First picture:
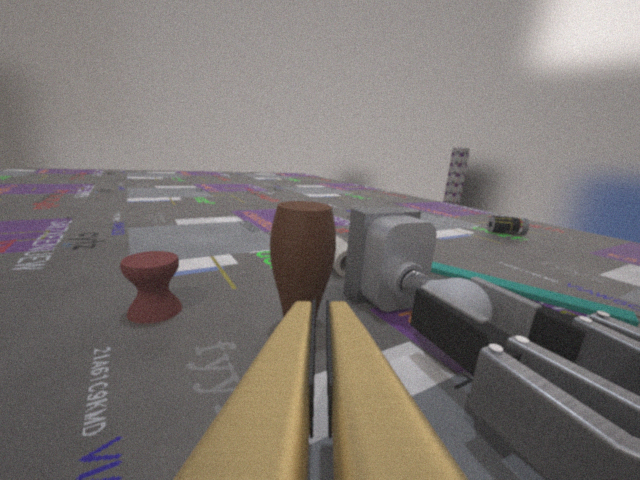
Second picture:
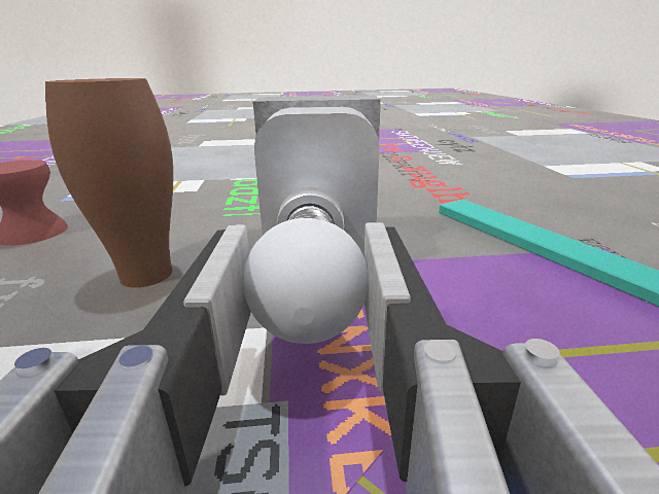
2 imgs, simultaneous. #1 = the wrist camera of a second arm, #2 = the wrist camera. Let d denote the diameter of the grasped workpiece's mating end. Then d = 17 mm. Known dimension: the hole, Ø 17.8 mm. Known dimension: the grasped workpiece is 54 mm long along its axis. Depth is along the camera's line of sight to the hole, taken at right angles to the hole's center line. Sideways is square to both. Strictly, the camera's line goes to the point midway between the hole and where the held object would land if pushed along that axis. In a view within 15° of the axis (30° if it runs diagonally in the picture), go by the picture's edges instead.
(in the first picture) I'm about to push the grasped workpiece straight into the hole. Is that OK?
Yes. It's lined up and straight, so slide it straight in.
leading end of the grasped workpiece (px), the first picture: (411, 282)
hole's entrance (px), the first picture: (410, 281)
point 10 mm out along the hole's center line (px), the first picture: (420, 288)
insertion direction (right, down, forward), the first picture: [-0.43, -0.29, 0.86]
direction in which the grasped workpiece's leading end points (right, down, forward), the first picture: [-0.43, -0.29, 0.85]
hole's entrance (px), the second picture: (310, 226)
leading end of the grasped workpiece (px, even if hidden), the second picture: (310, 227)
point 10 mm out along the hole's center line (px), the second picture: (309, 237)
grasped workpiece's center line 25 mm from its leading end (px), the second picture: (307, 259)
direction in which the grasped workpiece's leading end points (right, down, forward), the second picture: [-0.02, -0.43, 0.90]
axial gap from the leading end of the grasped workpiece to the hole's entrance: 1.3 mm
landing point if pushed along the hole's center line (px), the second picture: (310, 225)
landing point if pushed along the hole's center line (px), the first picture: (410, 281)

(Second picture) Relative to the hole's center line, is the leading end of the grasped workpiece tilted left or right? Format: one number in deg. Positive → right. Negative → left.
-0.4
